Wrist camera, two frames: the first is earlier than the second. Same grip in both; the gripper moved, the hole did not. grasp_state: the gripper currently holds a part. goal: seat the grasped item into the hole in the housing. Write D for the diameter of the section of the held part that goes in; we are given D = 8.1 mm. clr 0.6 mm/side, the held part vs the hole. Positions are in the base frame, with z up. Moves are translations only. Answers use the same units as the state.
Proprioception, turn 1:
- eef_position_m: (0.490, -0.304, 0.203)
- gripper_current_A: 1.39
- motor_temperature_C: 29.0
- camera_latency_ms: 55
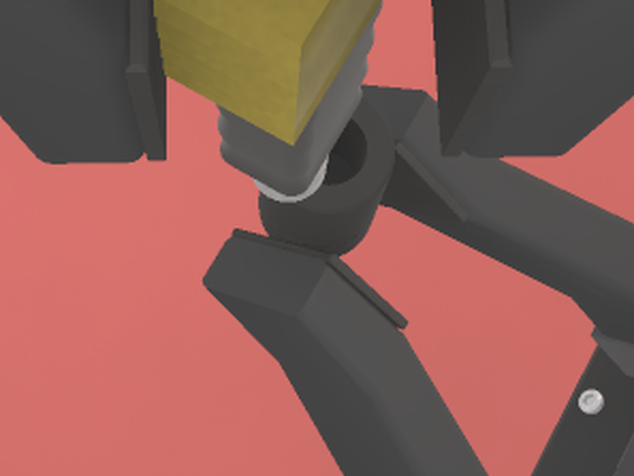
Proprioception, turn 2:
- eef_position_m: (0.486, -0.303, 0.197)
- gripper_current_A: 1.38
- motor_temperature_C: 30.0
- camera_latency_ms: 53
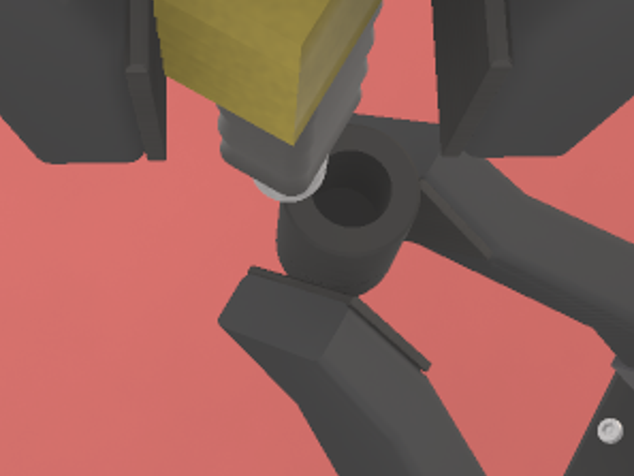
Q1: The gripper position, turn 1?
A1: (0.490, -0.304, 0.203)
